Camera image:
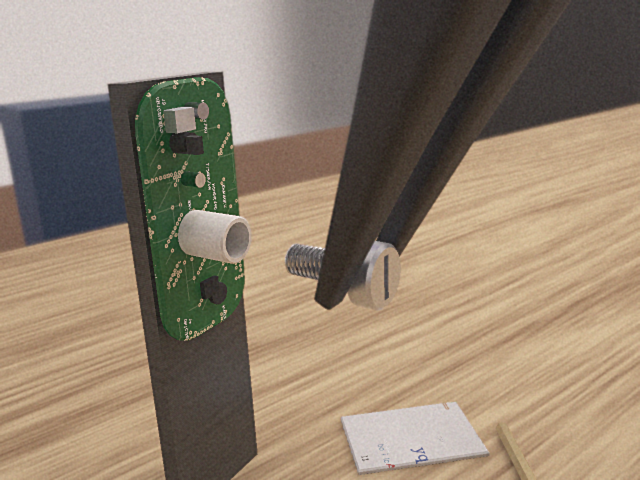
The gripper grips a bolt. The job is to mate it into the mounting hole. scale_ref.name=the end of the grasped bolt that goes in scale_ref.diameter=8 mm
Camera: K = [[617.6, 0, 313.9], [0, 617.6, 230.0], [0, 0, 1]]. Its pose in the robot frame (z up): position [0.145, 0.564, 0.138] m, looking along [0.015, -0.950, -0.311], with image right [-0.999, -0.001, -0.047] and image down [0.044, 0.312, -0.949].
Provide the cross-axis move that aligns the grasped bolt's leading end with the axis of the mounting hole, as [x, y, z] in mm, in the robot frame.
[0.0, 0.0, 2.2]
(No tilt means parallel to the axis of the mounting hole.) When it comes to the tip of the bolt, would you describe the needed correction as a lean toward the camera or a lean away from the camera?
Toward
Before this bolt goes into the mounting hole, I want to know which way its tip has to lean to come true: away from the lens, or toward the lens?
Toward the lens
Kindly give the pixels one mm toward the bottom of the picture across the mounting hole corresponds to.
3.9
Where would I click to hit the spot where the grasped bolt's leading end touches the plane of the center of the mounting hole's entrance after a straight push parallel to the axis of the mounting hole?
x=238, y=248
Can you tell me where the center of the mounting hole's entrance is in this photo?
x=237, y=240
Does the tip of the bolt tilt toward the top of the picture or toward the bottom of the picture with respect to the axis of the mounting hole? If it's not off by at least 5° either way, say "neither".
neither
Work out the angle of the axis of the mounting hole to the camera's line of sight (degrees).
52°
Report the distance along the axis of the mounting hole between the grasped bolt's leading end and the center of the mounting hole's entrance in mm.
17.5 mm
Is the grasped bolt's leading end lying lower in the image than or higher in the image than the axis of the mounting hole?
Lower
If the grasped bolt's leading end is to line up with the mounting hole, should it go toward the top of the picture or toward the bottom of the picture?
Up
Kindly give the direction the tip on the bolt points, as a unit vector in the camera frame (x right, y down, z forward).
[-0.81, -0.13, 0.57]
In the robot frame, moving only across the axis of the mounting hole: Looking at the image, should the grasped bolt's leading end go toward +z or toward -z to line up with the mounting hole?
+z
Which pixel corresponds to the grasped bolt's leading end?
x=293, y=258
